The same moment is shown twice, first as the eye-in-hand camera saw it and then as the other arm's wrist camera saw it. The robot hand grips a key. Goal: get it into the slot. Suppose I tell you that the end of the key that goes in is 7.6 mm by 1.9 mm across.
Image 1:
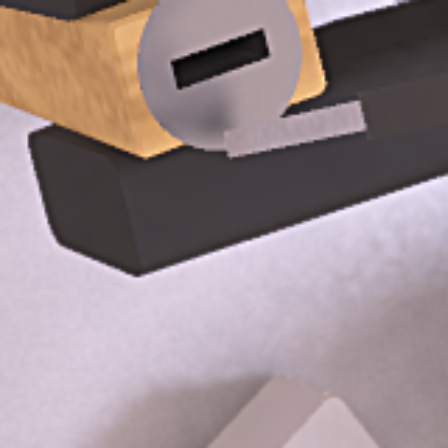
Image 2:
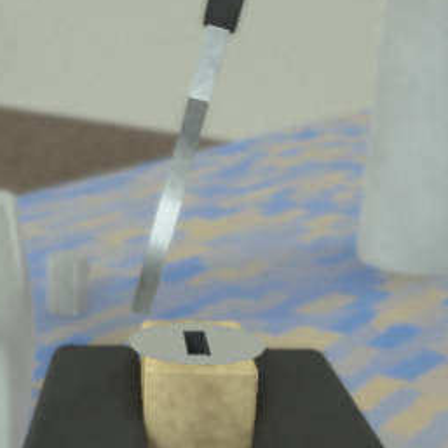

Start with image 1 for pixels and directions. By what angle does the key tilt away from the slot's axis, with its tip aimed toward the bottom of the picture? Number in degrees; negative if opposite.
13

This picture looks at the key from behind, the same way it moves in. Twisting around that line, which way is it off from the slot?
Clockwise.

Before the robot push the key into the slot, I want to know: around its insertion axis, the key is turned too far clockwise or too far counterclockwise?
Too far clockwise

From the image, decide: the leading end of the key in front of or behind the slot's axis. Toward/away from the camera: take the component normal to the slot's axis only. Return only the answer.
behind

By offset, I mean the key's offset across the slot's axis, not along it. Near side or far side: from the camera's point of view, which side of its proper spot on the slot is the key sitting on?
Far side
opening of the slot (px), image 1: (220, 59)
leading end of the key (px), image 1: (253, 138)
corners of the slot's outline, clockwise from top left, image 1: (169, 61), (263, 28), (270, 56), (177, 90)
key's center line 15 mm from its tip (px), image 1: (350, 117)
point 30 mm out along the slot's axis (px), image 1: (417, 113)
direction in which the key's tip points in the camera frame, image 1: [-0.41, 0.24, 0.88]
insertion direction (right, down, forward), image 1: [-0.40, 0.01, 0.92]
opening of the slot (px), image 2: (196, 343)
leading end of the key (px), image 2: (141, 309)
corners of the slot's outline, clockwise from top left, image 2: (182, 331), (204, 331), (211, 356), (187, 355)
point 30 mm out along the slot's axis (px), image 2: (211, 33)
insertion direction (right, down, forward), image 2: [-0.01, 0.94, 0.33]
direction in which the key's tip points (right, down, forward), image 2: [-0.23, 0.88, 0.41]
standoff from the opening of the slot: 3.3 mm
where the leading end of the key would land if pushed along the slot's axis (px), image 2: (140, 341)
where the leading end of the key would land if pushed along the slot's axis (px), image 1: (234, 131)
